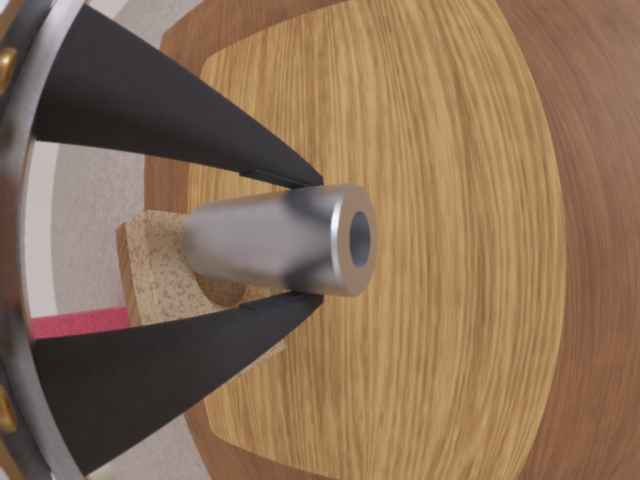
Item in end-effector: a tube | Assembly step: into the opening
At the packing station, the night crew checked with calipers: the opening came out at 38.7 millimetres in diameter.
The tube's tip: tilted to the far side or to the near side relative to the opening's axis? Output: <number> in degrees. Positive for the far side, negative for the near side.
11
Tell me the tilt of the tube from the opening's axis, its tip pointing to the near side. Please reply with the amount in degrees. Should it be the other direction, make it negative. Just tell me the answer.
-11
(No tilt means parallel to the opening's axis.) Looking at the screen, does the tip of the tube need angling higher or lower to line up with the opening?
Lower
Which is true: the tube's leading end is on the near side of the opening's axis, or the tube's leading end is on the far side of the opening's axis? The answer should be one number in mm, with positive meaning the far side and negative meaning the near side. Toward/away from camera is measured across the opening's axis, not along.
-11.1
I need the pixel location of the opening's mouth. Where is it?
(224, 268)
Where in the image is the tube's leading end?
(214, 239)
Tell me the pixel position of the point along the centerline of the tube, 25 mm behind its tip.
(253, 239)
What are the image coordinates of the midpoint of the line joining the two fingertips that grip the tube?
(317, 239)
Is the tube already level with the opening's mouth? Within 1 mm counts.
No
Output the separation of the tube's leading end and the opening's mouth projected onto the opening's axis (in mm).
11.0
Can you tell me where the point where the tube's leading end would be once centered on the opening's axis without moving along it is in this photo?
(240, 263)
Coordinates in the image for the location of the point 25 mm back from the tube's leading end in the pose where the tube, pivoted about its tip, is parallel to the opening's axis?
(256, 221)
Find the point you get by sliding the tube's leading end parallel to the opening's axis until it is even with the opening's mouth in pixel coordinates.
(199, 246)
